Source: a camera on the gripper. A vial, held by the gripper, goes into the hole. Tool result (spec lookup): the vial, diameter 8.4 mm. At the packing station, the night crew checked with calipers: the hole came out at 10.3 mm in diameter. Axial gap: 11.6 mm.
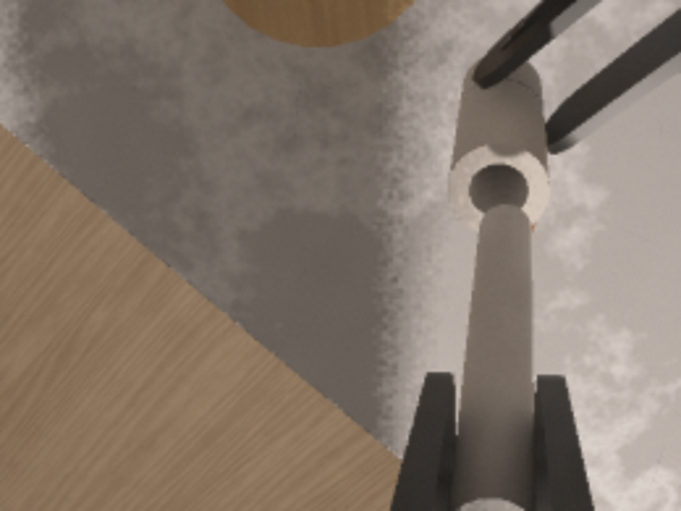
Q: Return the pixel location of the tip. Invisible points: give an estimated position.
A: (505, 226)
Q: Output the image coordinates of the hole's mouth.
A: (498, 190)
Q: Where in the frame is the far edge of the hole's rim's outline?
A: (498, 217)
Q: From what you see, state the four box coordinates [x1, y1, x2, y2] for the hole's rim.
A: [469, 163, 528, 217]
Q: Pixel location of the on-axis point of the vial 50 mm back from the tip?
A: (497, 387)
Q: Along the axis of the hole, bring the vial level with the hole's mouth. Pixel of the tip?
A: (506, 196)
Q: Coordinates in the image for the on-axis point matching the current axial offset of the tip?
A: (497, 220)
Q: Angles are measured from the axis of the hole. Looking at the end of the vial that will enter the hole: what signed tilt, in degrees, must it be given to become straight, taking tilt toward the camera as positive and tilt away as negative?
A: 5°
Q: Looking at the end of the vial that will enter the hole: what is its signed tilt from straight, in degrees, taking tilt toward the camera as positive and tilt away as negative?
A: -5°
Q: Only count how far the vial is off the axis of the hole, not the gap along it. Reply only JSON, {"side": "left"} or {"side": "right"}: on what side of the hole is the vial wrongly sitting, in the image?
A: {"side": "right"}
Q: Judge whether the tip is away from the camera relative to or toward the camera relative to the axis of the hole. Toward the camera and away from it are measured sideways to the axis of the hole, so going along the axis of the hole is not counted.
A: Away
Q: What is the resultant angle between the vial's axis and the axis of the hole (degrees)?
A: 5 deg
